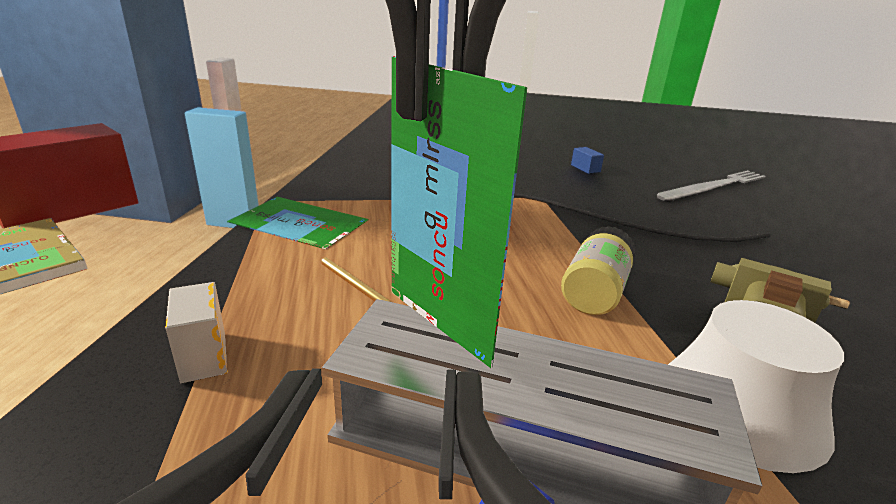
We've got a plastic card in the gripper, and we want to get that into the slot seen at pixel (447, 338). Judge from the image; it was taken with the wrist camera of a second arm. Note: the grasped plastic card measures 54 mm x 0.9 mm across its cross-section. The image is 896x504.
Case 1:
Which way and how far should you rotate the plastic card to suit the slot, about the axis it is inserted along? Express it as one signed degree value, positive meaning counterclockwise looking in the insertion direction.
+31.9°

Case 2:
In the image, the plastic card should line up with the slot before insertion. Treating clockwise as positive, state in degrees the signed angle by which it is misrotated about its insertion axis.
+31.9°

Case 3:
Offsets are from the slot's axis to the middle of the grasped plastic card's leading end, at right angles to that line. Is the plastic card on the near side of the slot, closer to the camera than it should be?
Yes

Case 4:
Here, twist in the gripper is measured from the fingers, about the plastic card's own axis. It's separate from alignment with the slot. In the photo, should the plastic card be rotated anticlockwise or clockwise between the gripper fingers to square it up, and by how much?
It should be rotated 31.9° anticlockwise between the fingers.

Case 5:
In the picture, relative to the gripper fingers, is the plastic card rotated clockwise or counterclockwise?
It's rotated clockwise.

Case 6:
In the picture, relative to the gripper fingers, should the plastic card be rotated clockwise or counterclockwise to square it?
It should be rotated counterclockwise.

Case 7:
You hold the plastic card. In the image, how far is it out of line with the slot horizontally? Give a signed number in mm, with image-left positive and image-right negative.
+4.3 mm

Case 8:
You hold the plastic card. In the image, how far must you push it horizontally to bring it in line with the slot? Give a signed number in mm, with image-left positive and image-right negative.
-4.3 mm
